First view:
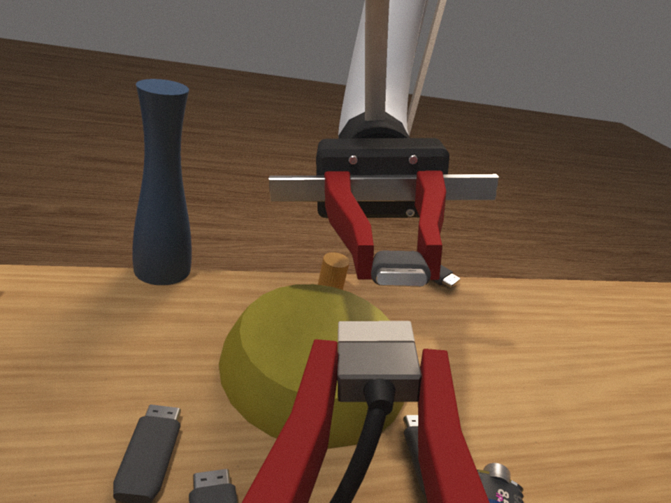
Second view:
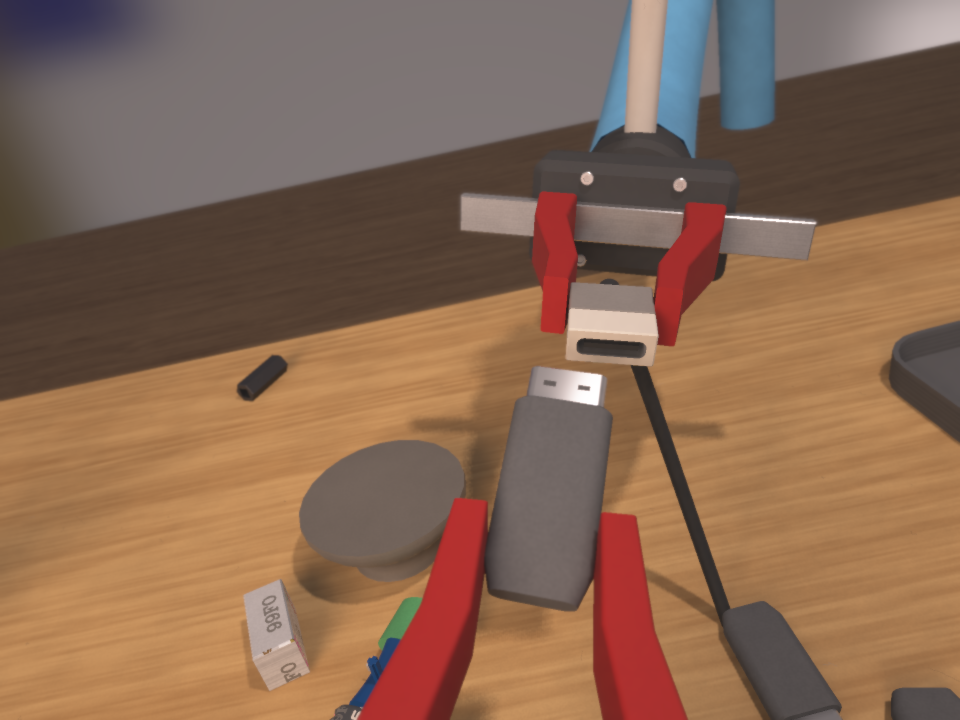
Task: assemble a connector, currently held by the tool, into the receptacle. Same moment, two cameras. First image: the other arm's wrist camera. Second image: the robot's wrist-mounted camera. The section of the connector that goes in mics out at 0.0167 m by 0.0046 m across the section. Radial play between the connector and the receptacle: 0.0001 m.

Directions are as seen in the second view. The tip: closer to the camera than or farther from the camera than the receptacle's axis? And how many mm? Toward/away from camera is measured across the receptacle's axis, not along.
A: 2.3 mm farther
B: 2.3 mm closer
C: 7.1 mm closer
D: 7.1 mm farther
C
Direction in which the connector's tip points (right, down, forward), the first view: [-0.10, 0.13, -0.99]
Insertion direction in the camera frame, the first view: [-0.01, 0.48, -0.88]
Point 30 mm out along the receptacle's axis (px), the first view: [369, 280]

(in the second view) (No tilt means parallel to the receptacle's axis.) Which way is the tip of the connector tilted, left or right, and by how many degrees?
Right, 7 degrees

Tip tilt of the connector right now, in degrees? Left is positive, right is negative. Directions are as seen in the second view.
-7°
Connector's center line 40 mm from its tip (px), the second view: [540, 552]
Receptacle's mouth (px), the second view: [611, 348]
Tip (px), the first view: [401, 279]

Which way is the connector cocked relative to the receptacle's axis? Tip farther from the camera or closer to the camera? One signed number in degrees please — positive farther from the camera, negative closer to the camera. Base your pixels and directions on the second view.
-21
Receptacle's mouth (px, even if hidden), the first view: [374, 333]
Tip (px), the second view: [569, 375]
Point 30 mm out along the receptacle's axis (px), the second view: [613, 428]
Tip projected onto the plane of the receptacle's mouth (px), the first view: [408, 316]

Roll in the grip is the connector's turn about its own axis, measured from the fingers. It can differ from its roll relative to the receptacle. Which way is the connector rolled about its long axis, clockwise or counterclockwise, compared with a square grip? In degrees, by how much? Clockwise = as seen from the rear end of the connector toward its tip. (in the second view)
Counterclockwise, 1 degree
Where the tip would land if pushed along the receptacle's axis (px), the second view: [571, 324]

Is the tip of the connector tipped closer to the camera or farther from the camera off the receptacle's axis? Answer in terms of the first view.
Closer

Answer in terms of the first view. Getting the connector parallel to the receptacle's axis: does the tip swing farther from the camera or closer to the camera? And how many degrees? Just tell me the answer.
Farther, 22 degrees
